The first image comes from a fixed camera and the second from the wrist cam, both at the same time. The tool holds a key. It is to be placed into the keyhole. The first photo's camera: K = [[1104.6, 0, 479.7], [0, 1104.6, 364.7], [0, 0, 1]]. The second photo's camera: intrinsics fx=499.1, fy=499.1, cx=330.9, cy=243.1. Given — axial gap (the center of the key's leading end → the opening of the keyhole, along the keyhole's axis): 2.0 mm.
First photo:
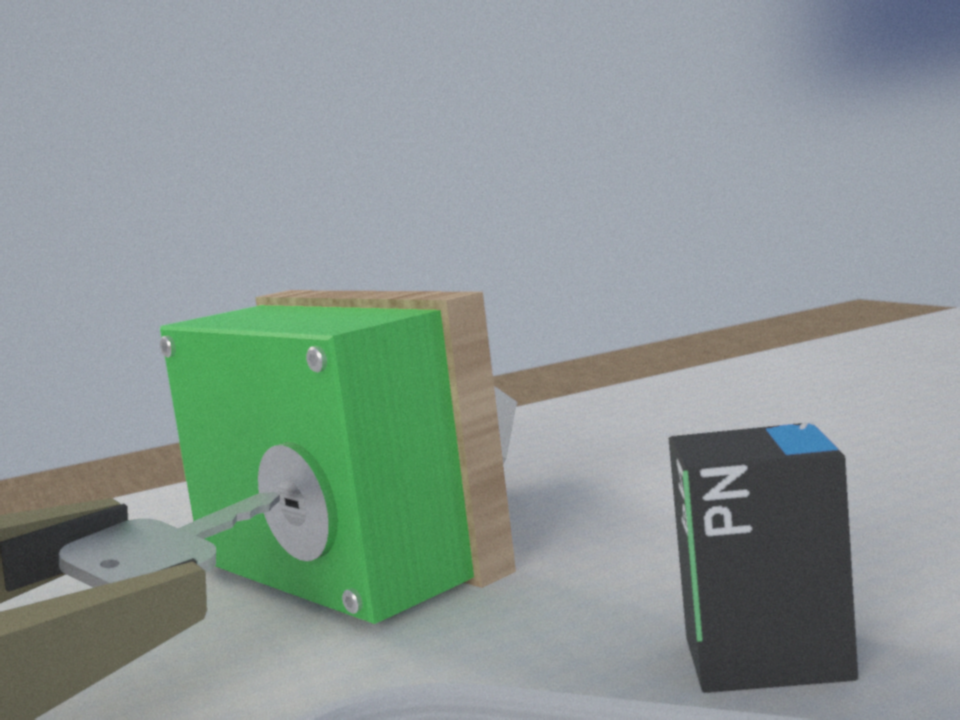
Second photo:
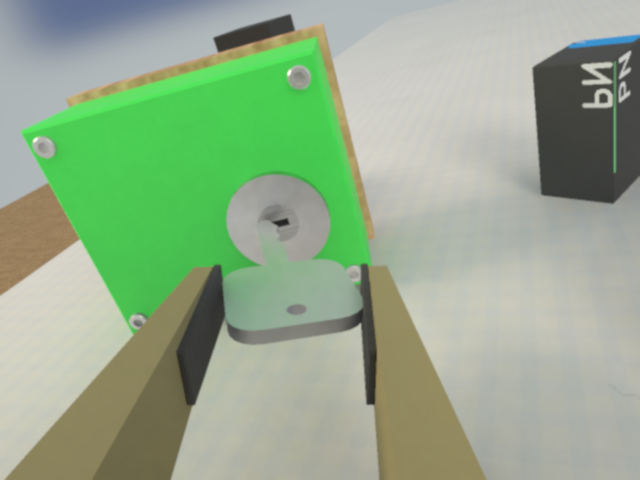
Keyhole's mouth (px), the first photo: (291, 503)
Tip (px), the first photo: (277, 496)
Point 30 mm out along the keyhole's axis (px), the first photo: (185, 541)
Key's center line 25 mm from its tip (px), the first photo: (204, 528)
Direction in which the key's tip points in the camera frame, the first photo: [0.53, -0.20, 0.83]
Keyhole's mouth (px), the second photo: (278, 223)
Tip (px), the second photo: (265, 223)
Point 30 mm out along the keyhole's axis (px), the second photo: (267, 277)
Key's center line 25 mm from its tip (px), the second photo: (277, 258)
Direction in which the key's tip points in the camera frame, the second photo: [-0.24, -0.38, 0.90]
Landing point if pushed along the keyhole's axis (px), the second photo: (265, 220)
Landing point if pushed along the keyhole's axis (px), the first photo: (283, 494)
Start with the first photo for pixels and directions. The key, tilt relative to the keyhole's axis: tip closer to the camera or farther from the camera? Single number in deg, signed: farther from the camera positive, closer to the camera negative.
14
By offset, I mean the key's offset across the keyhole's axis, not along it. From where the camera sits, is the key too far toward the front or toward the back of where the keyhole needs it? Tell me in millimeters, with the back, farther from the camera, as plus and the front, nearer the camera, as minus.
+2 mm
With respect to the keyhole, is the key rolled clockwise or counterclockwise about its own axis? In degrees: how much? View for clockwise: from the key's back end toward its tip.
14° clockwise
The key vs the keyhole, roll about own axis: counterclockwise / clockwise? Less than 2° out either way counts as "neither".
Clockwise
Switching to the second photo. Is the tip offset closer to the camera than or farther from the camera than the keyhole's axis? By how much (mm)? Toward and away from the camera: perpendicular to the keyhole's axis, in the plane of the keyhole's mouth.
0 mm
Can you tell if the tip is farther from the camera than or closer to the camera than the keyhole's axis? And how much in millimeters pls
0 mm
